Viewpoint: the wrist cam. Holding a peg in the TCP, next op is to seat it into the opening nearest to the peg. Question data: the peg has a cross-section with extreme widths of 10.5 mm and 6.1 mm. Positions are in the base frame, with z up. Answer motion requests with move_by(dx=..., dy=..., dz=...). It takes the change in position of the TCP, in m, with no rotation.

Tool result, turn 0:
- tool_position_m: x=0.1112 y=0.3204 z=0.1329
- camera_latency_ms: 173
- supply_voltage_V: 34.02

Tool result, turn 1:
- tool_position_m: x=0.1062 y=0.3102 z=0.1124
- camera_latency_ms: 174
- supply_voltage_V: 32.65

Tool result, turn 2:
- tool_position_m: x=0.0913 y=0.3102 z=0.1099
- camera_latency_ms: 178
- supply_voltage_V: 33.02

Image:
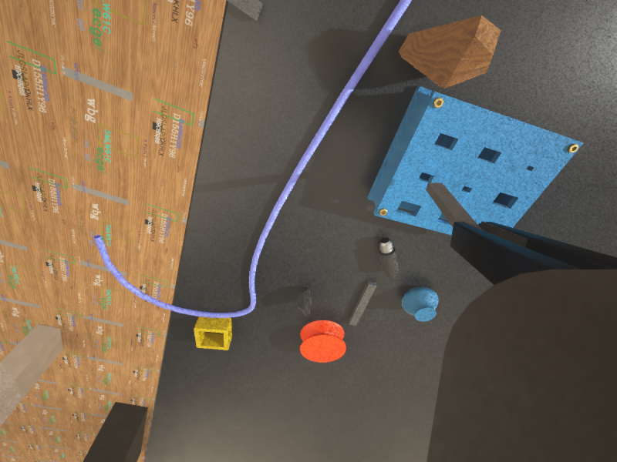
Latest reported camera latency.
178 ms

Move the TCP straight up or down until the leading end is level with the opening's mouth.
move_by(dx=0.0000, dy=0.0000, dz=-0.0159)
